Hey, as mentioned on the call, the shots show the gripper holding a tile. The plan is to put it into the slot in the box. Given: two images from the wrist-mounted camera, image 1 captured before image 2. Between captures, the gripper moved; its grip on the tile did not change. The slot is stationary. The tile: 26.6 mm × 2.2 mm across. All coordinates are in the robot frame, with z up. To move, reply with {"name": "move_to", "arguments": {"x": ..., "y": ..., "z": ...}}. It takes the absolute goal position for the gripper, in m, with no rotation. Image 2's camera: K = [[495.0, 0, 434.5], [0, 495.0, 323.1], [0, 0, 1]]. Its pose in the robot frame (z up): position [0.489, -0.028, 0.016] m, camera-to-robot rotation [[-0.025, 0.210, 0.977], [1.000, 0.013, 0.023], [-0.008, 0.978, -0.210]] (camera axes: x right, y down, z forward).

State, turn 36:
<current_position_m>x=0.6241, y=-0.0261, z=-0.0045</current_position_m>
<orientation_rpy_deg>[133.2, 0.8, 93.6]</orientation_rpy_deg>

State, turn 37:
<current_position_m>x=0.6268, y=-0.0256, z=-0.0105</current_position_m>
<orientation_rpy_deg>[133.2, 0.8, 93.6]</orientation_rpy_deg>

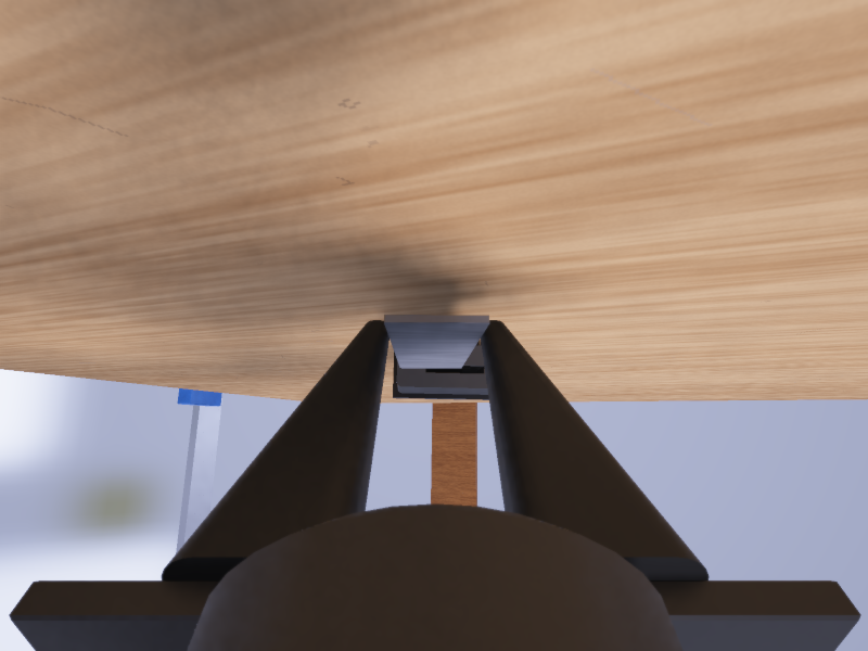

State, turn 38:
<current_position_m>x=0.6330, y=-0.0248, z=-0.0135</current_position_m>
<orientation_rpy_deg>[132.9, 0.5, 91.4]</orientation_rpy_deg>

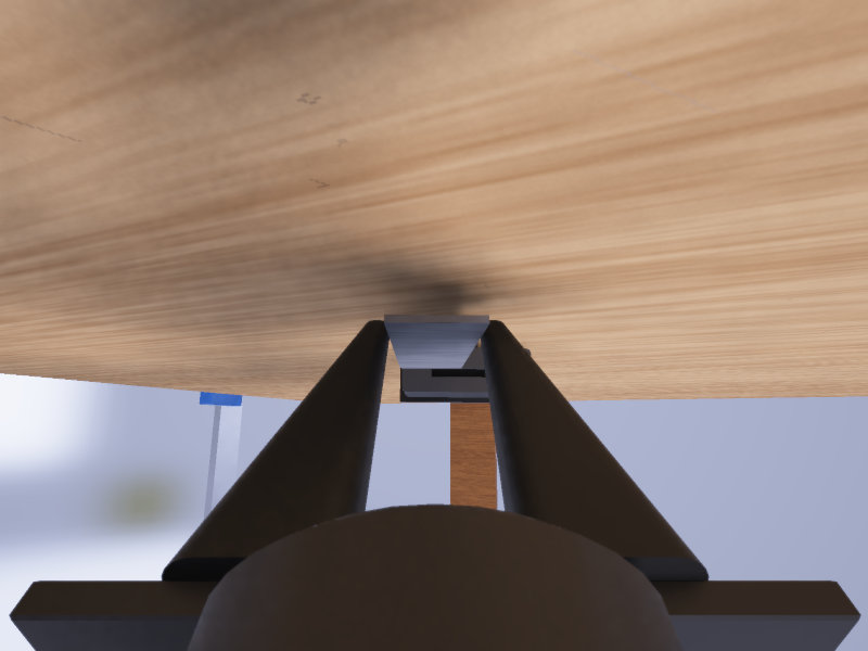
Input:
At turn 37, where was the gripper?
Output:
x=0.6268, y=-0.0256, z=-0.0105
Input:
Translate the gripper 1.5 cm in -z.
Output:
{"name": "move_to", "arguments": {"x": 0.6330, "y": -0.0248, "z": -0.0285}}
